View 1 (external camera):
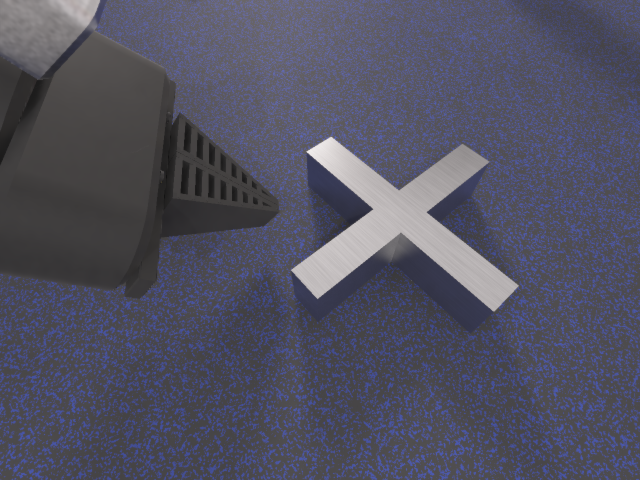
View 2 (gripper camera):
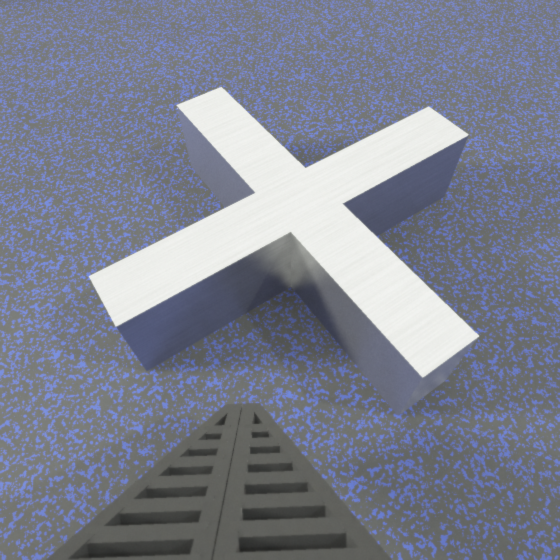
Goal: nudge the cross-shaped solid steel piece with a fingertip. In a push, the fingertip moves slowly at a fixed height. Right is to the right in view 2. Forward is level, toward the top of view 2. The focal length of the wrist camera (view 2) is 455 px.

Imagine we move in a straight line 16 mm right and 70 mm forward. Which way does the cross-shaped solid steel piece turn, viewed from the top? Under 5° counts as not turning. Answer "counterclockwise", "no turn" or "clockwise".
no turn
